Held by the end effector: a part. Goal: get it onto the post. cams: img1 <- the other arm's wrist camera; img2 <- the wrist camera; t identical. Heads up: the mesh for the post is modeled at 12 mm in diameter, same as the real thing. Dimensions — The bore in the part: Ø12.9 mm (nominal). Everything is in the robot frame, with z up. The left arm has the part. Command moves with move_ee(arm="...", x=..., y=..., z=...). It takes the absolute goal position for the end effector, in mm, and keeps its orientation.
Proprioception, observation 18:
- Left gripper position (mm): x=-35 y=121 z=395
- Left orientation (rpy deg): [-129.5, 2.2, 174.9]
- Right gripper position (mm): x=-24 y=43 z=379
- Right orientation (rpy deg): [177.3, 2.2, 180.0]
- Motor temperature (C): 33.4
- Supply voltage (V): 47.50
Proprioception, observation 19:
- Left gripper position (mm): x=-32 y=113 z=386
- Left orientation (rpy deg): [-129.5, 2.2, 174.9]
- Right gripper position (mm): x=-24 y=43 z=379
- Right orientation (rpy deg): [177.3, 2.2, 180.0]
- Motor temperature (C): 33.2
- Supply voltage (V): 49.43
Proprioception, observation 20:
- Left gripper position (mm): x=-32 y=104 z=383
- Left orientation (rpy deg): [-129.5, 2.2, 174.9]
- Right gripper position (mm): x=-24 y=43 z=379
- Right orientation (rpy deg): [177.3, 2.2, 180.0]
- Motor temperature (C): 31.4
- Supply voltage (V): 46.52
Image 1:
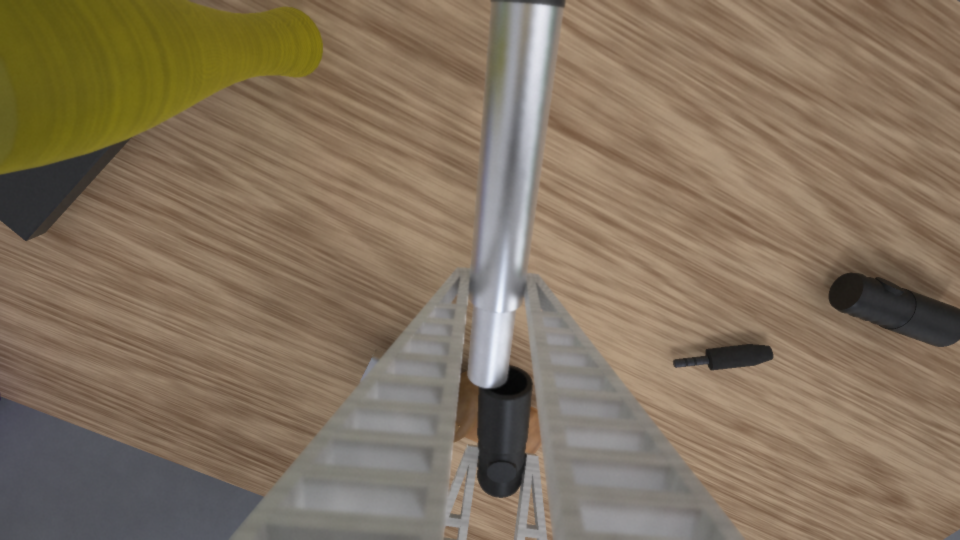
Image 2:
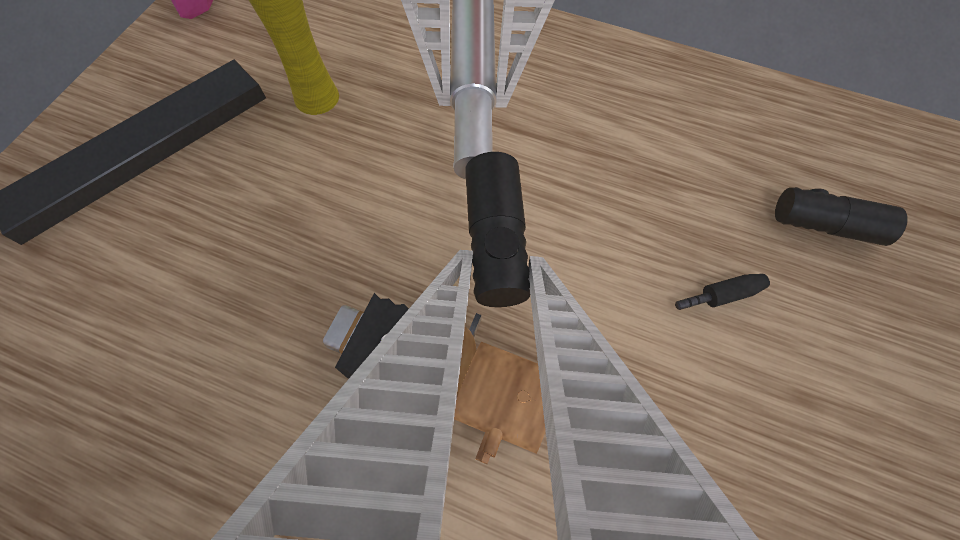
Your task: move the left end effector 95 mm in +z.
move_ee(arm="left", x=-32, y=104, z=478)
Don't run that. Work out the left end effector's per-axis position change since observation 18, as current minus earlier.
x=3 y=-17 z=-12
